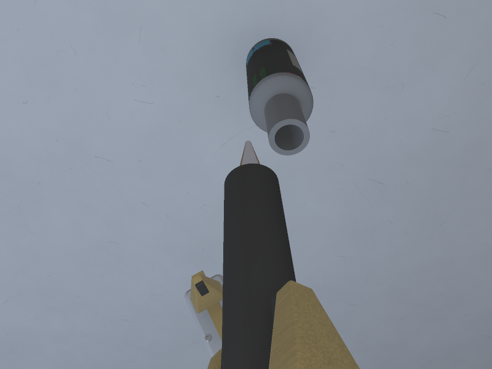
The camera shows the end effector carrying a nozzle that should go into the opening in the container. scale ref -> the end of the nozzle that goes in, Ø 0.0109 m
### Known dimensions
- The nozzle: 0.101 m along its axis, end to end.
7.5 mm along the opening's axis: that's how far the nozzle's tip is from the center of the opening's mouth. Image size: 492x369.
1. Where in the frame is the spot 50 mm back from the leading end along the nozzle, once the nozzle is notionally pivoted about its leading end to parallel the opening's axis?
[253, 230]
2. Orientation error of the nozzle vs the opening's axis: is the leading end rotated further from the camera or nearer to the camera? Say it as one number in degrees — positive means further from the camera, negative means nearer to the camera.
-3
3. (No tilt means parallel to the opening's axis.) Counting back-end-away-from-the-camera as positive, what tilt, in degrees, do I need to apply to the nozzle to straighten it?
-3 degrees
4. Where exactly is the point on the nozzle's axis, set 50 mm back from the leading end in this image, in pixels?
[255, 237]
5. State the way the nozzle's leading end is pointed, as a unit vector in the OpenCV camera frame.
[-0.04, -0.64, 0.77]
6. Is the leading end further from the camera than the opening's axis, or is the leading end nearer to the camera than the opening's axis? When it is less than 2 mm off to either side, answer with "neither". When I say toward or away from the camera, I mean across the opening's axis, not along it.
Nearer
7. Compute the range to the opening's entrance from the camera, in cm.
15.1 cm
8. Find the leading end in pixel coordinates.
[248, 142]
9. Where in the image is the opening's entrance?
[289, 137]
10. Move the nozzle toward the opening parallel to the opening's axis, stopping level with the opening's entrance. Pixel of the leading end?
[247, 133]
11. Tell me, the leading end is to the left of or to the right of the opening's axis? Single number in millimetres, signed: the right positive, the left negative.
-16.8
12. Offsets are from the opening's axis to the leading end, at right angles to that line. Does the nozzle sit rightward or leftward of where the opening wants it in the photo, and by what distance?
Leftward, 16.8 mm
